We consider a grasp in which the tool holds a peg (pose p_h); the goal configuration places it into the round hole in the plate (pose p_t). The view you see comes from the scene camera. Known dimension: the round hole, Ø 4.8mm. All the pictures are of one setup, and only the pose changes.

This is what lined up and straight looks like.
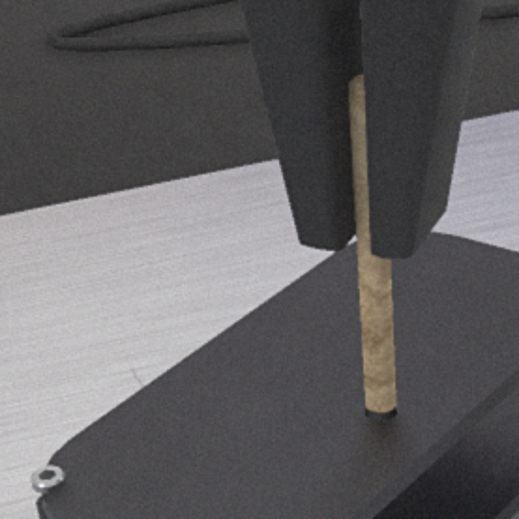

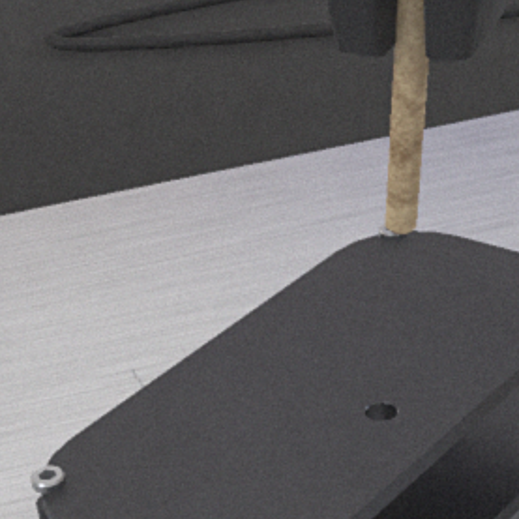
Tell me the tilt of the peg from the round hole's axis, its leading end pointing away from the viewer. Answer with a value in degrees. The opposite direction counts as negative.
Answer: 3.7

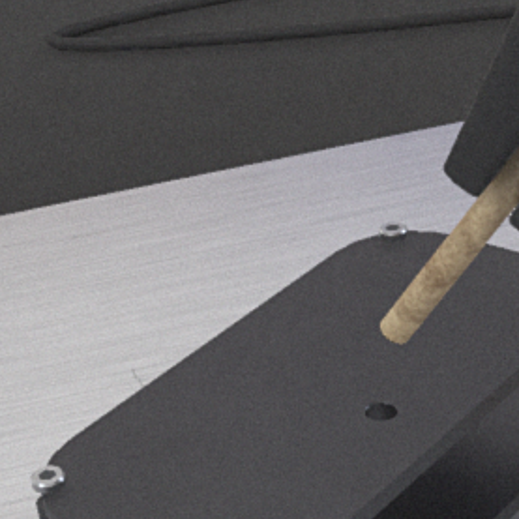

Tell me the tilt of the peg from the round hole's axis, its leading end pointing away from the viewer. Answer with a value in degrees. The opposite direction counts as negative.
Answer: 13.0

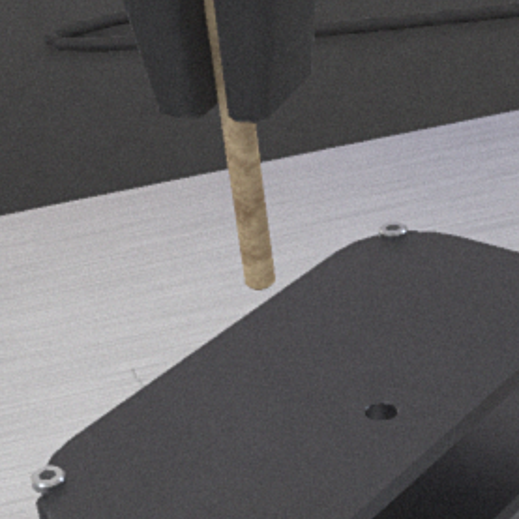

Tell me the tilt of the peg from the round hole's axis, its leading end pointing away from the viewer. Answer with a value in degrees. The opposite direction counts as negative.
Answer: 1.1
